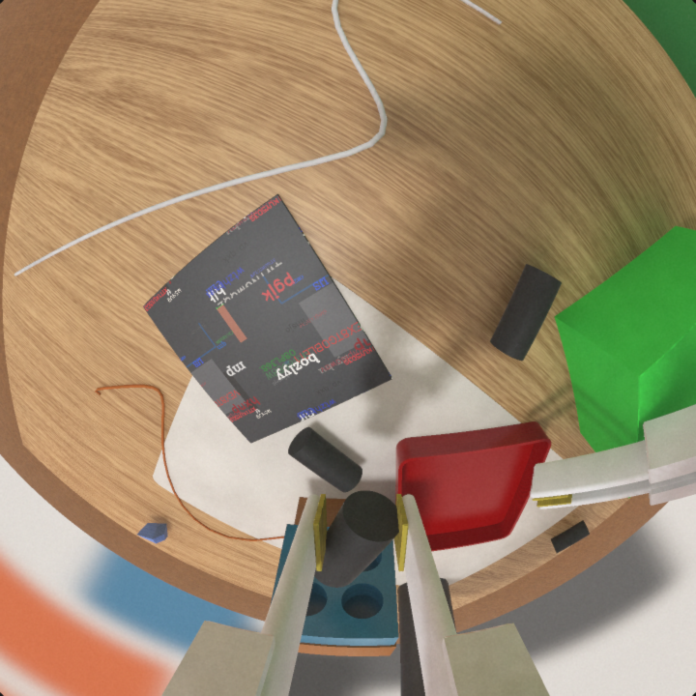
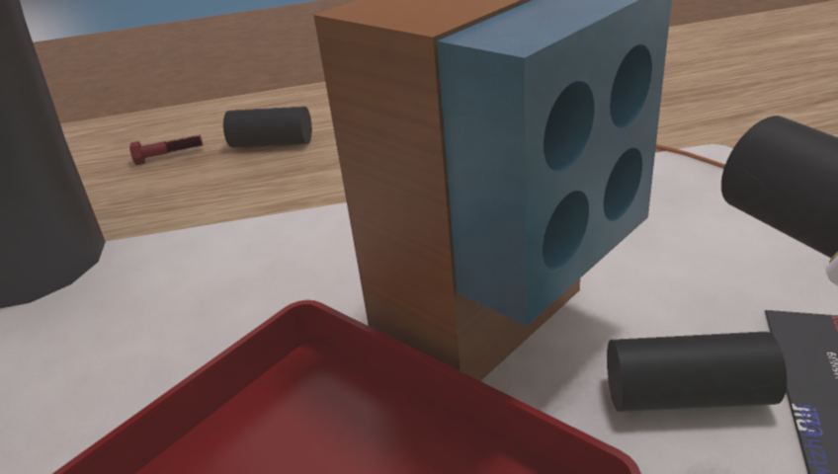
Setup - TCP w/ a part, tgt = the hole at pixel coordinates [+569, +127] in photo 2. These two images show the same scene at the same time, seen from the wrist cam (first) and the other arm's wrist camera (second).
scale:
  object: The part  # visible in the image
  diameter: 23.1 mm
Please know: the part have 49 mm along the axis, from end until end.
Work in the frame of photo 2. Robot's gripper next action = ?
Tilt the part's back end 10° up in the image and 17° away from the camera, pivoting on its tip. Shift the part 3 mm down in the image and 14 mm towards the camera. Then push it straight in.
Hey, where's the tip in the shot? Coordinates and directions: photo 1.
(334, 566)
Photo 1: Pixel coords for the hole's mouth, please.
(362, 600)
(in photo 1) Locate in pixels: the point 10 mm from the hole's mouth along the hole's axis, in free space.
(362, 595)
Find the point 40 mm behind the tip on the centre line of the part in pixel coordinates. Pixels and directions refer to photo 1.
(364, 526)
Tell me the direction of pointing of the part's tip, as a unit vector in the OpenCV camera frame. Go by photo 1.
[-0.32, 0.86, 0.39]
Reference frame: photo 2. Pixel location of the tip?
(757, 162)
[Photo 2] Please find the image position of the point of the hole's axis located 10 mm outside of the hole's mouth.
(604, 136)
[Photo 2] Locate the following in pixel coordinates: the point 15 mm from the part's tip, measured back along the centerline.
(815, 188)
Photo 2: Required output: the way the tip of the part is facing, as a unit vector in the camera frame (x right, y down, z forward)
[-0.45, -0.46, 0.76]
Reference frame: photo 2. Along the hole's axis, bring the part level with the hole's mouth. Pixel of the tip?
(597, 123)
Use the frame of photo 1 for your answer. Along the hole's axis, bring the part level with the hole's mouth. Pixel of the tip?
(338, 593)
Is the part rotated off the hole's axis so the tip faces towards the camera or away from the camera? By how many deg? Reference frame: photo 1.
Away, 1°
